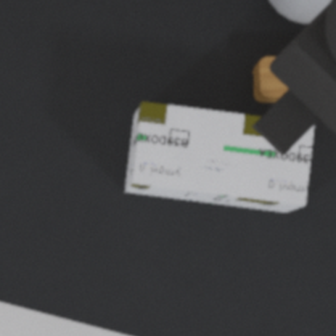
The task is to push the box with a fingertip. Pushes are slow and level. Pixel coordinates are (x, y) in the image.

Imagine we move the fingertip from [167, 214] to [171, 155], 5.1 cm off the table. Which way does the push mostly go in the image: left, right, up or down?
up

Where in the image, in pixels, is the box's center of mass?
[216, 158]

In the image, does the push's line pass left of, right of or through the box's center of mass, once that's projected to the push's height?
Left of it

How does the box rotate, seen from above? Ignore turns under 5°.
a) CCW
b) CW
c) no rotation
b
